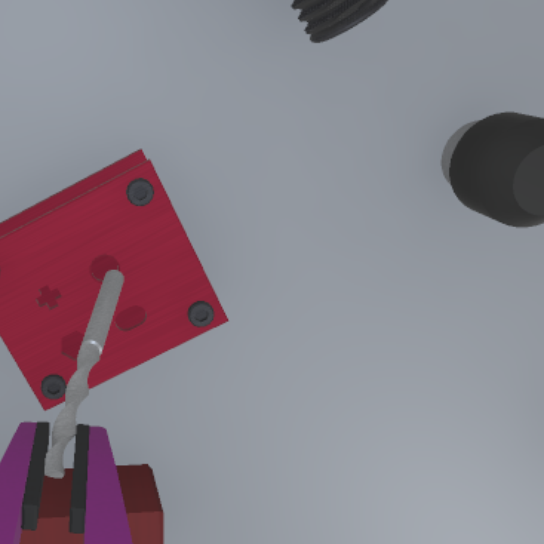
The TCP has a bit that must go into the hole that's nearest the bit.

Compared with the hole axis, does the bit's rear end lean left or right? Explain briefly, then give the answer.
Leading end at x=114, y=277
50 mm back along its center line: x=72, y=408
If it were straight, that would be at x=138, y=354
The difference has a component of 80.0 px left
At about 5.25 px/mm, that's 80.0 / 5.25 = 15.2 mm
Its rear end leans asin(15.2 / 50) = 18° that way, so its leading end points right
Final answer: left
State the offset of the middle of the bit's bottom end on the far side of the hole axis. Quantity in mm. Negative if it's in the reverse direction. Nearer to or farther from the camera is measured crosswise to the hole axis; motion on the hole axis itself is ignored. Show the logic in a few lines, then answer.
Leading end at x=114, y=277, hole at x=104, y=269
Gap along the axis ≈ 2.3 mm
Pushed straight in, it lands at x=113, y=274
Its miss has a component of 7.7 px farther from the camera
Scale that way ≈ 3.92 px/mm
Offset = 7.7 / 3.92 = 2.0 mm
Final answer: 2.0
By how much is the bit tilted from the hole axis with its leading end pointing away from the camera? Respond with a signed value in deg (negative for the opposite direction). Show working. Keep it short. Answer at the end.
Leading end at x=114, y=277
50 mm back along its center line: x=72, y=408
If it were straight, that would be at x=138, y=354
The difference has a component of 40.6 px farther from the camera
At about 4.81 px/mm, that's 40.6 / 4.81 = 8.4 mm
Its rear end leans asin(8.4 / 50) = 10° that way, so its leading end points closer to the camera
Final answer: -10
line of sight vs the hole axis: 17 degrees
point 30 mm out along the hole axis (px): x=115, y=308
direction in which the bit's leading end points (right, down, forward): [0.22, -0.55, 0.81]
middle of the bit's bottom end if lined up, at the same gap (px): x=105, y=271
